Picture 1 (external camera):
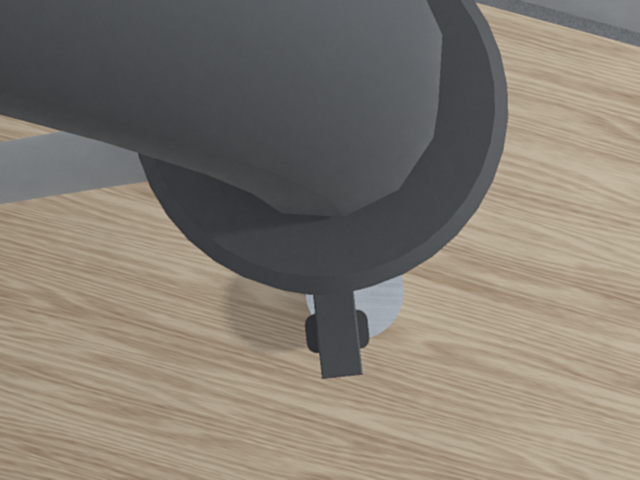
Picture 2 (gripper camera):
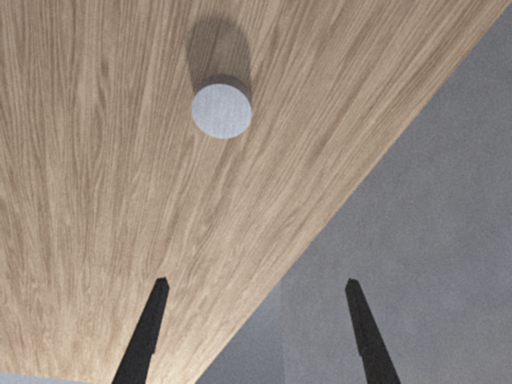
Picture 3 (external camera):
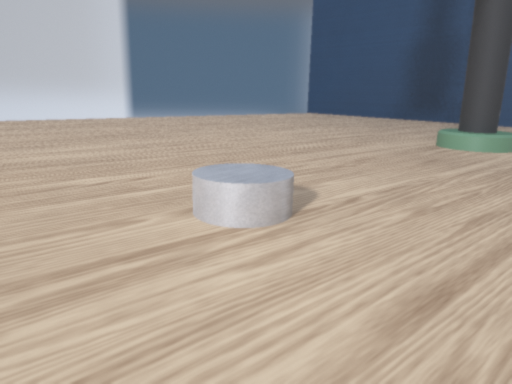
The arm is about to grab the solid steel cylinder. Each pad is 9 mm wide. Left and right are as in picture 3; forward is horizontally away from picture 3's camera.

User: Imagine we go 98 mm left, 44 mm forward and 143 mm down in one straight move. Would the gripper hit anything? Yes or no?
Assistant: No
